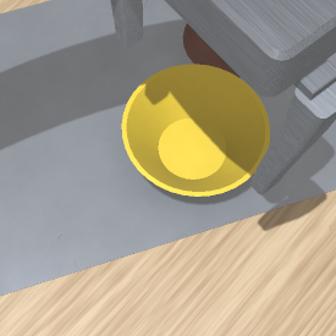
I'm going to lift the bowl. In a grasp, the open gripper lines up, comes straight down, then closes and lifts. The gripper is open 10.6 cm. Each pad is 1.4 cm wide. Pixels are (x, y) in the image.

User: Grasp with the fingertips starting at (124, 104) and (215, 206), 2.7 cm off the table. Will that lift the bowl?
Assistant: Yes
